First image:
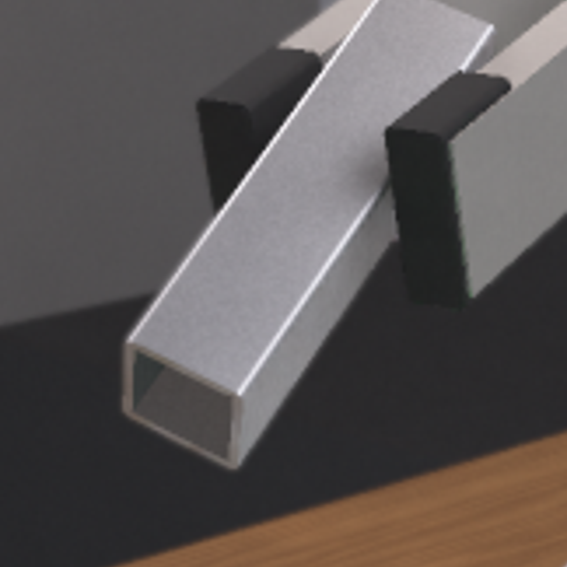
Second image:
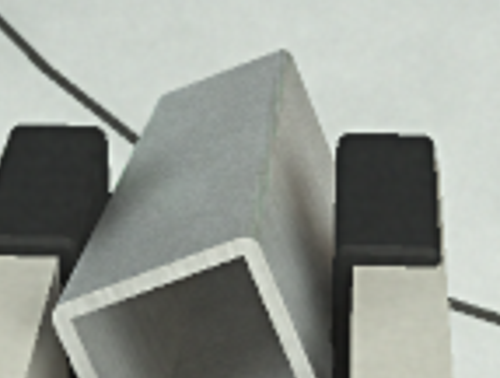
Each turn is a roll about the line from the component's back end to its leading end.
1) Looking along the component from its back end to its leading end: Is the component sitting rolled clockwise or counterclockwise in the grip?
Counterclockwise
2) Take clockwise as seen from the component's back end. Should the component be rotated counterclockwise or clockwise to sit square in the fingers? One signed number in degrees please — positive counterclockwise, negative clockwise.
-23
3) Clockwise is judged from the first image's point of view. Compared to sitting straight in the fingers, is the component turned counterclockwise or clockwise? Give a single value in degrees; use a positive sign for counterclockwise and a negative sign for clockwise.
-23
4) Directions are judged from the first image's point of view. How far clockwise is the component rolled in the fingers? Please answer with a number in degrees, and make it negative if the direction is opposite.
23
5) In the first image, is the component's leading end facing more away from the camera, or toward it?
Toward
